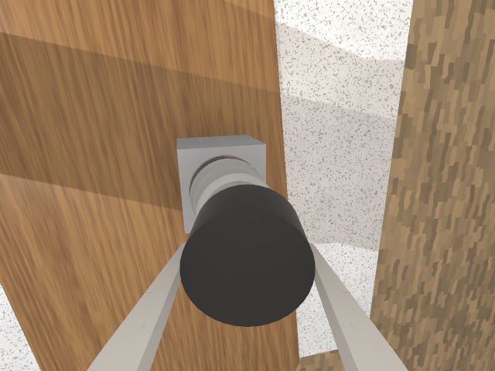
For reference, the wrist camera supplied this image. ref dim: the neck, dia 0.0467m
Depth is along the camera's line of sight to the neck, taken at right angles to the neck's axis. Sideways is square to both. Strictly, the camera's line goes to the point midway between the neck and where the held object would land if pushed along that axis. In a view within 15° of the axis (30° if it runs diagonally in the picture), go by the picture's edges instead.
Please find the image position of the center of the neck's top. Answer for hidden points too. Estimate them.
[237, 213]
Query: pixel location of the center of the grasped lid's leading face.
[247, 235]
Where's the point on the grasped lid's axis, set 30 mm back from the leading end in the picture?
[247, 271]
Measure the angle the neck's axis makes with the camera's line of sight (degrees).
25.1°
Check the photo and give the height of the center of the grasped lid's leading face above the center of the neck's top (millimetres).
24.2 mm
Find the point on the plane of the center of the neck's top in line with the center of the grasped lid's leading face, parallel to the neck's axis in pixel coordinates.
[237, 216]
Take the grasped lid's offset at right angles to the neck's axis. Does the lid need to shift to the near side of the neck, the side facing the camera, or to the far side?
near
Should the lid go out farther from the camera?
No
